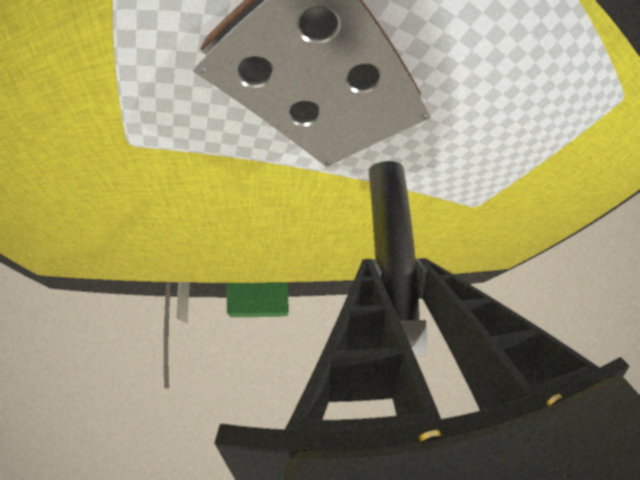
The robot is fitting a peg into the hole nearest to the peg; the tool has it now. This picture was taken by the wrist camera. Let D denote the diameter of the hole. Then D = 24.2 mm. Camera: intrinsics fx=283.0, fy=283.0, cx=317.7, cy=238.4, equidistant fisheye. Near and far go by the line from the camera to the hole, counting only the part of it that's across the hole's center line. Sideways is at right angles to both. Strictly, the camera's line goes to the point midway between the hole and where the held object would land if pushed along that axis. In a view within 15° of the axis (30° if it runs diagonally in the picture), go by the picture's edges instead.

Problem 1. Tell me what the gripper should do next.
Swing the peg's back end 6.0 degrees right and 3.1 degrees toward the camera, pivoting on its tip. Shift the peg 3.4 mm right and 8.1 mm toward the camera. Then push it straight in.
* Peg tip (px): (386, 170)
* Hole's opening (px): (364, 78)
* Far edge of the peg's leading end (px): (388, 179)
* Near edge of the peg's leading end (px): (383, 161)
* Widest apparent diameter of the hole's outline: 33 px
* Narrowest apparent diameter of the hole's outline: 26 px
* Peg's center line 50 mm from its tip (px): (395, 256)
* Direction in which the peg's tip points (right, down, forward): [0.00, -0.95, 0.32]
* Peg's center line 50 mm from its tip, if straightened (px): (405, 253)
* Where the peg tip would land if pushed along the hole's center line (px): (362, 88)
